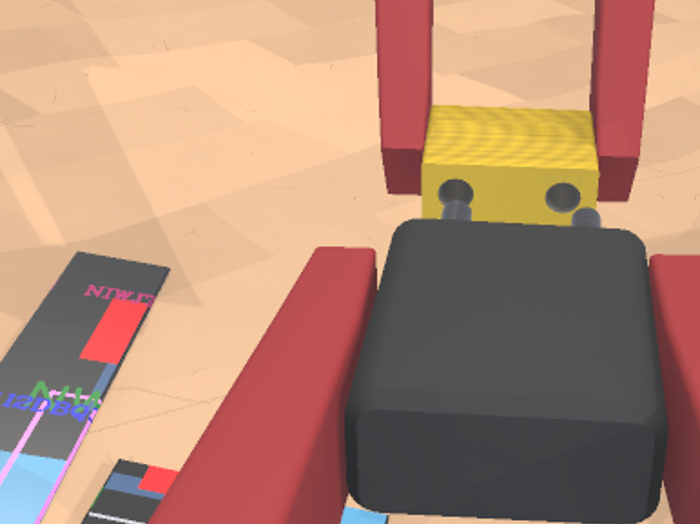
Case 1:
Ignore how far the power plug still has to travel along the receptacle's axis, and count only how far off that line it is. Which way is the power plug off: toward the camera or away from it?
Toward the camera, 14 mm.
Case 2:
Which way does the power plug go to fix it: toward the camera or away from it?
Away from the camera, 14 mm.
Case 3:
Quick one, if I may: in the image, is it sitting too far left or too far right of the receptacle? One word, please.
right
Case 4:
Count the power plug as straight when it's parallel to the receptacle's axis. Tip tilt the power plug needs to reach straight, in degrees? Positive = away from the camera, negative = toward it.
-2.5°
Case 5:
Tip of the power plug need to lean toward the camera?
Yes
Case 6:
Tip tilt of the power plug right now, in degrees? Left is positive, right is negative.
-2.1°
